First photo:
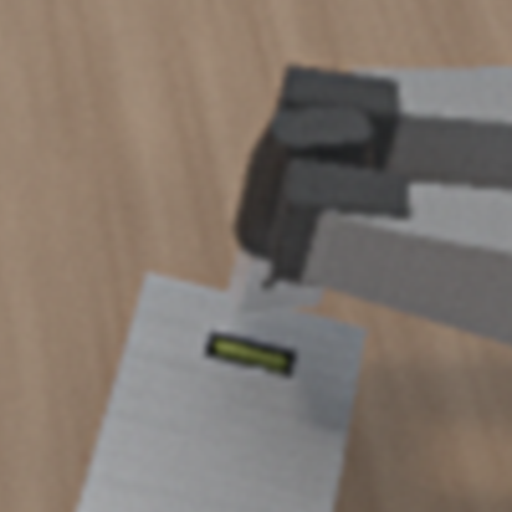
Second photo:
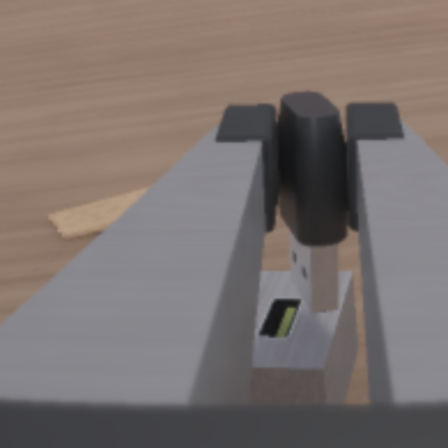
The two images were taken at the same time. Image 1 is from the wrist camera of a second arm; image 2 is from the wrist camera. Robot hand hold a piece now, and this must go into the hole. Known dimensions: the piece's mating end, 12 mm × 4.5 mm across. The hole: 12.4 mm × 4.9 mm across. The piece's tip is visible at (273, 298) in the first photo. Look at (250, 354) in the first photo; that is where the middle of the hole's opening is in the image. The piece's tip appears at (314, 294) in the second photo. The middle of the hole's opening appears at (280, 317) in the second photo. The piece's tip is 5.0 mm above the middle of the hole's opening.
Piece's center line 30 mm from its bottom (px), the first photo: (318, 134)
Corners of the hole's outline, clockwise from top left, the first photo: (209, 329), (298, 352), (292, 380), (202, 357)
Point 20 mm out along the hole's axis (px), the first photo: (277, 259)
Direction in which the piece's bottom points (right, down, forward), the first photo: [-0.07, 0.65, 0.76]
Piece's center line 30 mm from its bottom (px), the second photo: (309, 114)
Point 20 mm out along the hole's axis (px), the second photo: (267, 205)
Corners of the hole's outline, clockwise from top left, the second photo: (273, 298), (302, 299), (287, 337), (257, 337)
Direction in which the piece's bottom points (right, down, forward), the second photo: [0.01, 0.95, 0.31]
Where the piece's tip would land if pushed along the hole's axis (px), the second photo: (317, 322)
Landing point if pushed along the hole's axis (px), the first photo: (267, 321)
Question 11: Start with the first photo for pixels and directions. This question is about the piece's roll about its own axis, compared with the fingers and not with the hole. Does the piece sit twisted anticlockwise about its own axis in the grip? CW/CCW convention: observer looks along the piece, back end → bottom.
Yes
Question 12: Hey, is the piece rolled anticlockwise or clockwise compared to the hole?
Anticlockwise
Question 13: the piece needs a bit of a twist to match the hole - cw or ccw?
cw
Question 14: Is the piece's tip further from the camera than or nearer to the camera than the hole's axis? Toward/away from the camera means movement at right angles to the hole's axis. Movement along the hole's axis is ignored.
Further
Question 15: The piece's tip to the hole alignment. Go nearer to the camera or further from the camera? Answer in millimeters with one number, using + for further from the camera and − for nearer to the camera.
-6
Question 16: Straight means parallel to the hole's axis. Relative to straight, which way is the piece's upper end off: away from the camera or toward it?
Its upper end is off away from the camera.
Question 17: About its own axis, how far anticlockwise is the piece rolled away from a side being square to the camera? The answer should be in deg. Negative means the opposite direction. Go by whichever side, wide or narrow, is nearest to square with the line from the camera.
29
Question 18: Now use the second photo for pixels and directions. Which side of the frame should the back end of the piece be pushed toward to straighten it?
Left
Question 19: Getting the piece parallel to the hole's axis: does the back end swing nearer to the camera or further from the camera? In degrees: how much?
Further, 1°
